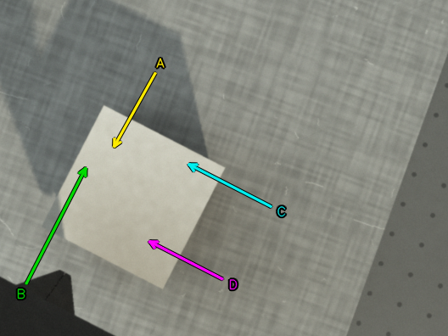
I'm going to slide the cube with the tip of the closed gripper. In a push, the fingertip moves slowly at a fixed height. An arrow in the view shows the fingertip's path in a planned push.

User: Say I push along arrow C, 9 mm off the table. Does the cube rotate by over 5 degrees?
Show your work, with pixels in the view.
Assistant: The push goes from (270, 206) to (189, 164).
In the view, it goes mostly left.
The center of mass is at (134, 193).
The push's line passes above the center of mass.
Pushing left, above the center of mass, turns it counterclockwise.
Answer: Yes.
